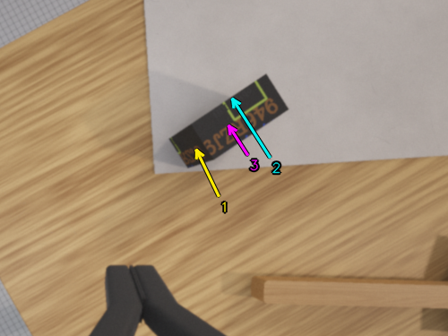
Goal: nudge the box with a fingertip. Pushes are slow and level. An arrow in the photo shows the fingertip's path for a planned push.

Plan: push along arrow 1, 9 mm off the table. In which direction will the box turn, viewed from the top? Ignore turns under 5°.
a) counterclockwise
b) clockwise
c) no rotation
b
